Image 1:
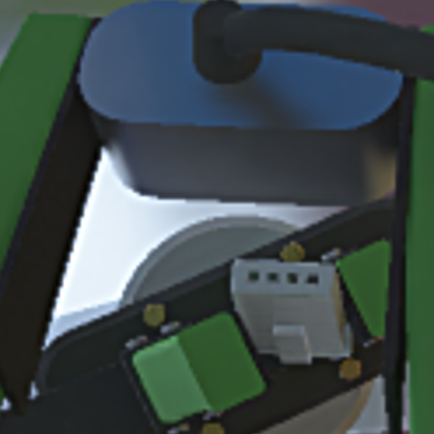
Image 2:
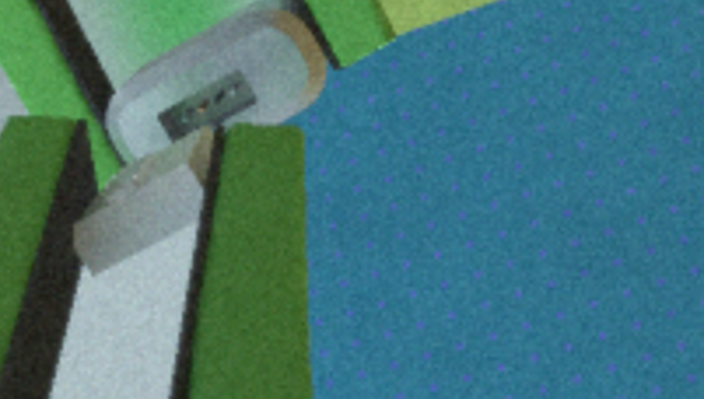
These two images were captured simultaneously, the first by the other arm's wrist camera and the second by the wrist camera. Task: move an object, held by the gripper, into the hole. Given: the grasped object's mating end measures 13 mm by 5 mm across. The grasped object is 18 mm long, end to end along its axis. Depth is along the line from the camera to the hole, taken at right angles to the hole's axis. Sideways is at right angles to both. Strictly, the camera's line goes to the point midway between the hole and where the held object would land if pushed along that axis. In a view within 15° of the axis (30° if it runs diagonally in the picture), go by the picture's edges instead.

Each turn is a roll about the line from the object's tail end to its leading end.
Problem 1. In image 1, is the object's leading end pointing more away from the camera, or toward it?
Toward
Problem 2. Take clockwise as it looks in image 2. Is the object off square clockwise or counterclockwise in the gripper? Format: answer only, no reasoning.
Counterclockwise
